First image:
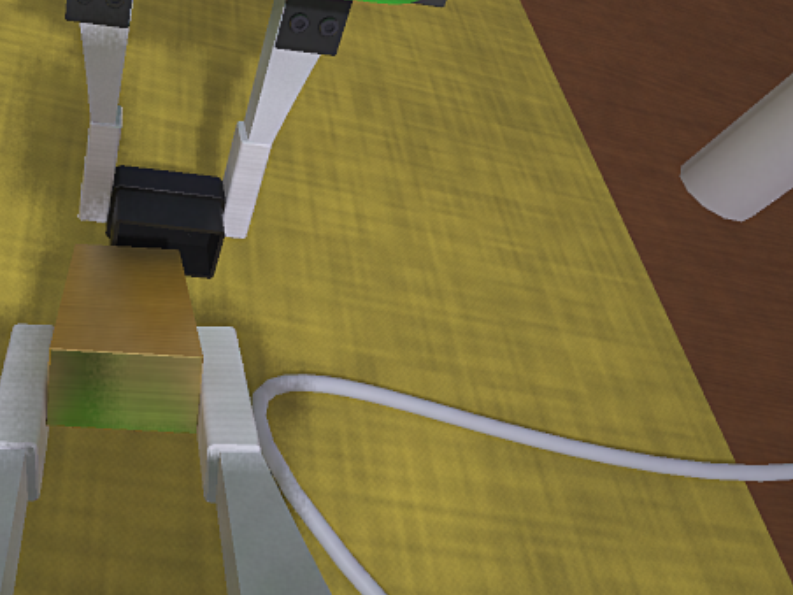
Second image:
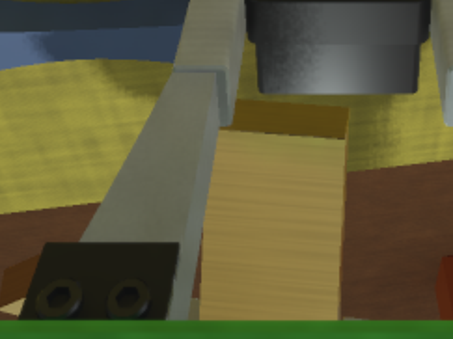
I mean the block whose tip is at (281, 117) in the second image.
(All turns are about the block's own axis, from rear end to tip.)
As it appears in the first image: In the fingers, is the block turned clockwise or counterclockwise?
Clockwise
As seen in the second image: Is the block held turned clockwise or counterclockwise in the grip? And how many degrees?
Counterclockwise, 2.8 degrees
